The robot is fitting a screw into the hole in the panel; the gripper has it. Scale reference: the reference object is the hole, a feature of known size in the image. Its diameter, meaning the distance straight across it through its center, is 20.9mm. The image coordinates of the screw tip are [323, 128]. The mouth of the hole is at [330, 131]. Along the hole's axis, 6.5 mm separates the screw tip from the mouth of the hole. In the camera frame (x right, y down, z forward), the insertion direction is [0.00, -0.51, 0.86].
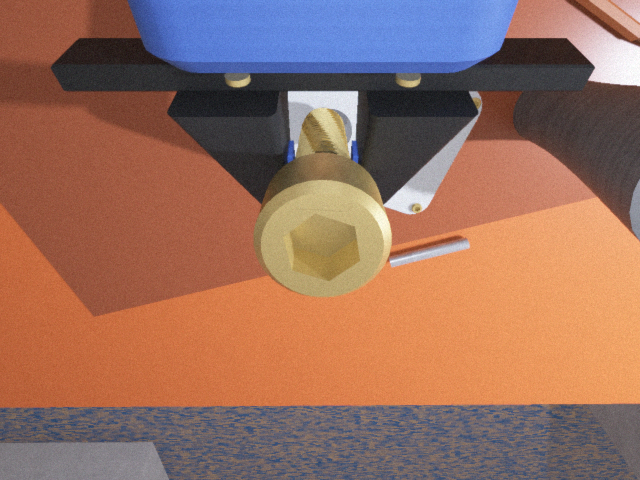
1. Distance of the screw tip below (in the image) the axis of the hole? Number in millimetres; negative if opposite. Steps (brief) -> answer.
Leading end at [323, 128], hole at [330, 131]
Gap along the axis ≈ 6.5 mm
Pushed straight in, it lands at [323, 125]
Its miss has a component of 6.1 px up in the image
Scale that way ≈ 2.09 px/mm
Offset = 6.1 / 2.09 = 2.9 mm
Answer: -2.9

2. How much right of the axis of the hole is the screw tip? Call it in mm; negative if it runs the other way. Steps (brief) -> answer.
Leading end at [323, 128], hole at [330, 131]
Gap along the axis ≈ 6.5 mm
Pushed straight in, it lands at [323, 125]
Its miss has a component of 7.6 px left
Scale that way ≈ 2.08 px/mm
Offset = 7.6 / 2.08 = 3.7 mm
Answer: -3.7
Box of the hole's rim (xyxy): [309, 108, 352, 152]
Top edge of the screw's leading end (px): [323, 108]
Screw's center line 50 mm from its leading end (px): [322, 166]
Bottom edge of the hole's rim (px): [330, 152]
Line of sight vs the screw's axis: 14°
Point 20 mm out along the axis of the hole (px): [331, 143]
